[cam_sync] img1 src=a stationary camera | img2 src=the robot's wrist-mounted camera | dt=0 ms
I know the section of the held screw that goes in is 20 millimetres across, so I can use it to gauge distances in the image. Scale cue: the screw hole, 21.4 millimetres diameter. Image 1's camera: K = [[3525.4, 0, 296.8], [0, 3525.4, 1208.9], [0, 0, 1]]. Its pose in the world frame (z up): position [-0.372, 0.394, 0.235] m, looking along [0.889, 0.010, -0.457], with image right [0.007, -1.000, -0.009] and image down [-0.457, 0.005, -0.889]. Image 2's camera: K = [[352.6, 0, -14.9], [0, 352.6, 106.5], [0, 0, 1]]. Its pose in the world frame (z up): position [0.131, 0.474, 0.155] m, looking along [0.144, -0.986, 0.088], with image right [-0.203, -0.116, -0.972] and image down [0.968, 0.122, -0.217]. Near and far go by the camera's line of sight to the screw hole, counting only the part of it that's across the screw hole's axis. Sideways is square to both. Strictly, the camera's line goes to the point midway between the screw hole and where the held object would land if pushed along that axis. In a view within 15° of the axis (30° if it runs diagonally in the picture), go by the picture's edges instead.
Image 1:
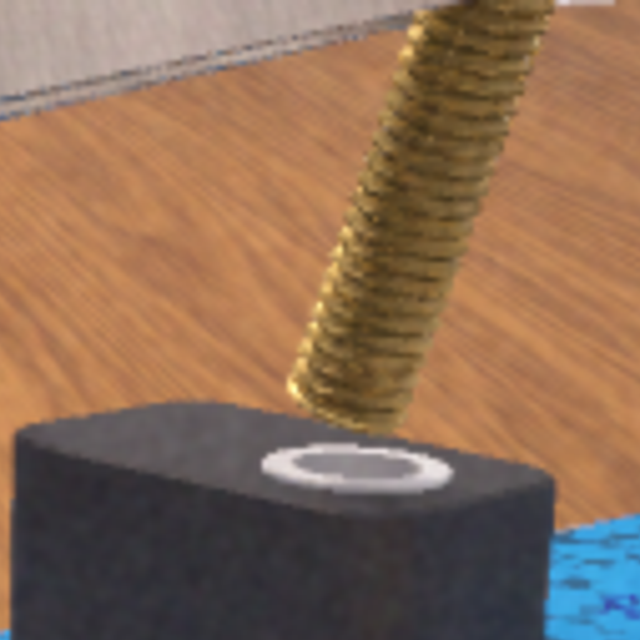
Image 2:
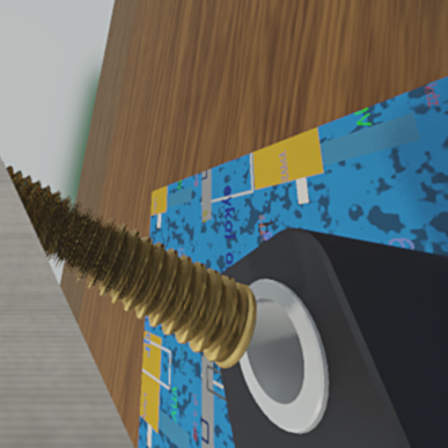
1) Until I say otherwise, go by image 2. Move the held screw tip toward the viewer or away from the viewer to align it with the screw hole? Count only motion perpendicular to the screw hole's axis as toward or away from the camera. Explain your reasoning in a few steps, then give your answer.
Image 2: tip at [235, 326], screw hole at [270, 347]
Image 1: tip at [344, 406], screw hole at [357, 465]
Let g be the gap along the axis, d the offset away from image 2's camera, and s the offset downward in image 2
s ≈ -2.7 mm
In image 2 it looks 6.2 mm out along the axis: 0.86 g + 0.51 d + 0.01 s = 6.2
In image 1 it looks -2.6 mm across the axis (right is positive): 0.83 d - 0.56 s = -2.6
Solving: g = 10.2 mm, d = -5.0 mm
Answer: Away
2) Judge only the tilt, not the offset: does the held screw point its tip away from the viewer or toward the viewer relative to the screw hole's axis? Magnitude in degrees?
7° toward
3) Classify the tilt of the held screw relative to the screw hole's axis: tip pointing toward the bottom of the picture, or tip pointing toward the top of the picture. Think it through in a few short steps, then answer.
Tip at [235, 326]
50 mm back along its center line: [43, 220]
If it were straight, that would be at [24, 277]
The difference has a component of 61.8 px toward the top of the picture
At about 3.89 px/mm, that's 61.8 / 3.89 = 15.9 mm
Its back end leans asin(15.9 / 50) = 19° that way, so its tip points toward the bottom of the picture
Answer: Down
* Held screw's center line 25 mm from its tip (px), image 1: [395, 260]
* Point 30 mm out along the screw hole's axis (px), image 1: [368, 273]
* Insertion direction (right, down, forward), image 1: [-0.05, 0.92, 0.39]
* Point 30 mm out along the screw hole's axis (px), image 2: [140, 316]
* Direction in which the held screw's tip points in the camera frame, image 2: [0.85, 0.38, -0.38]
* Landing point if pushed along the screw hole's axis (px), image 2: [283, 337]
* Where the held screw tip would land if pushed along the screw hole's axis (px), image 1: [340, 470]
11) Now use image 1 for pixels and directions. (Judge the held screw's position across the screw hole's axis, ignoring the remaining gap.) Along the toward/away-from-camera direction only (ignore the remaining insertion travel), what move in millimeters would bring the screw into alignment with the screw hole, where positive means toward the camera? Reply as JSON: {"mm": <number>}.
{"mm": -5.0}
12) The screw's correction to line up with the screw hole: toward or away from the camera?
Away
